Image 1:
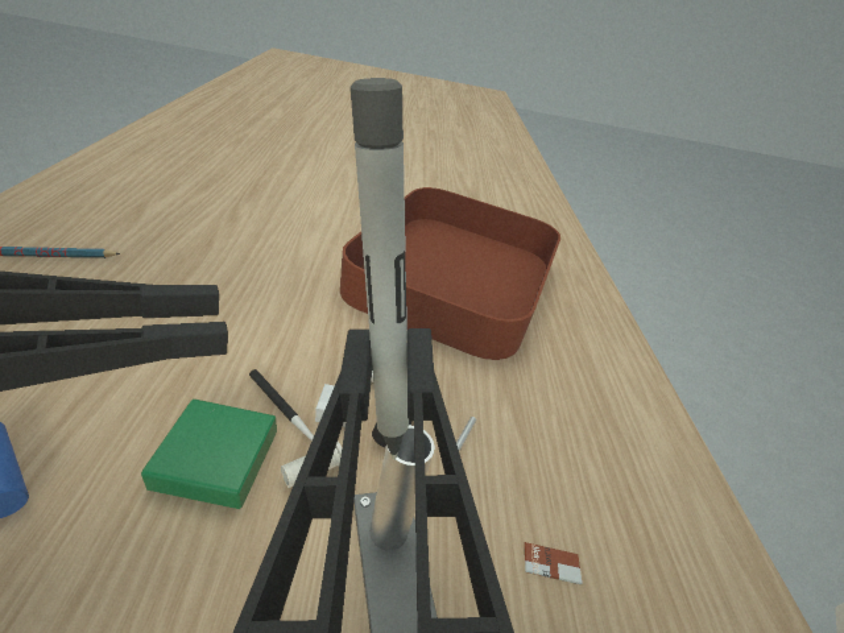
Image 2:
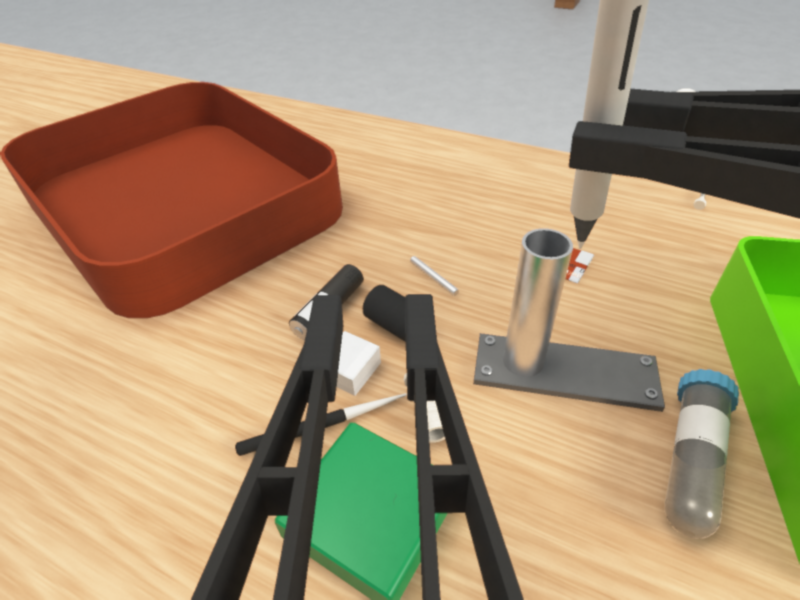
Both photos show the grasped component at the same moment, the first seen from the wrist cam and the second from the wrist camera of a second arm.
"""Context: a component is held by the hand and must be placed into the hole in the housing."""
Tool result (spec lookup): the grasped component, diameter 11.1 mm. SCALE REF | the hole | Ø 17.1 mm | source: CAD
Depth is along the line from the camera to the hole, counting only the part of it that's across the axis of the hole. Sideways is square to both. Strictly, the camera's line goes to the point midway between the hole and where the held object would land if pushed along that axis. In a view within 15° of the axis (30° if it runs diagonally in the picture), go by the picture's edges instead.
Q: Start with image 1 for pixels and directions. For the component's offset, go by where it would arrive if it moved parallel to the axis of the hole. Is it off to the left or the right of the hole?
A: left
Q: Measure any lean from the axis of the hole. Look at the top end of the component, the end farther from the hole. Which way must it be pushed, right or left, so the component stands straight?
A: Right
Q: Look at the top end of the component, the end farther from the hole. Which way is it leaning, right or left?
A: Left
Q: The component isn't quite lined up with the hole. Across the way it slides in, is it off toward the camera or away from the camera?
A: toward
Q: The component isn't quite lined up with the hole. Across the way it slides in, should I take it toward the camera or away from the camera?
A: away
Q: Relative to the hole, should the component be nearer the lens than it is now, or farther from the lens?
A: Farther
